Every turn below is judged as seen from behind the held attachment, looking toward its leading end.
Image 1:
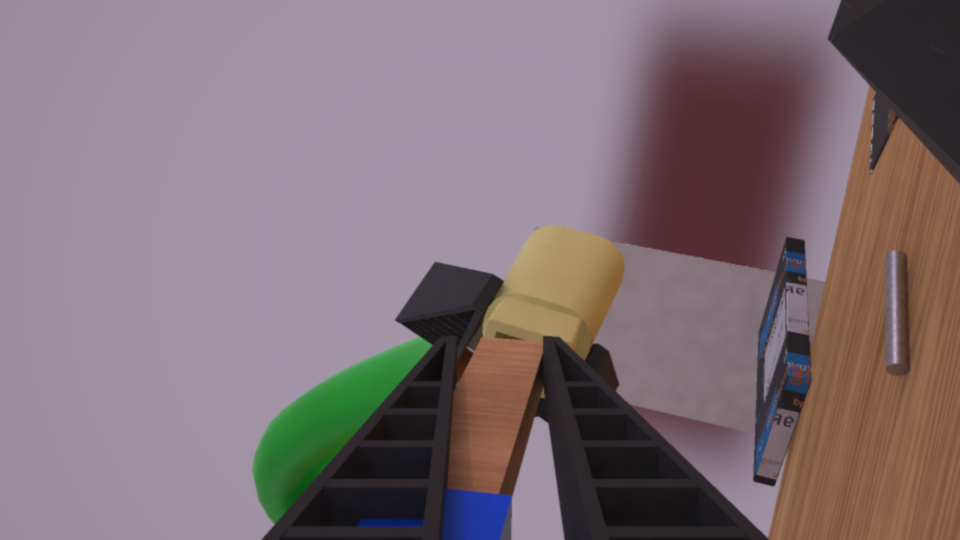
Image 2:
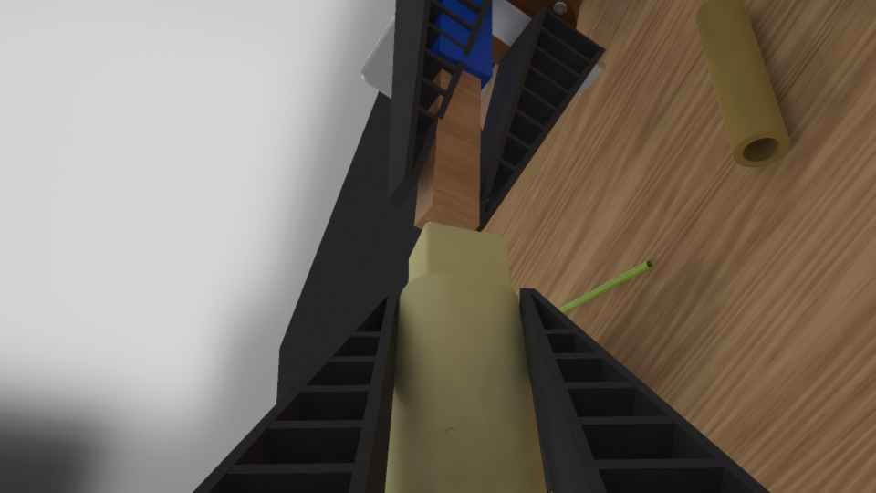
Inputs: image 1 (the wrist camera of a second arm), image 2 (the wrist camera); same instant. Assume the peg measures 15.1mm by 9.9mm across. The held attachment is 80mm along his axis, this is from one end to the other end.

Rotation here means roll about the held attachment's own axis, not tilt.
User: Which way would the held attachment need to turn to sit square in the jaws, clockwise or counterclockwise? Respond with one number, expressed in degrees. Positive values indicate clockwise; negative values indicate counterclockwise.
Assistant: -18.5
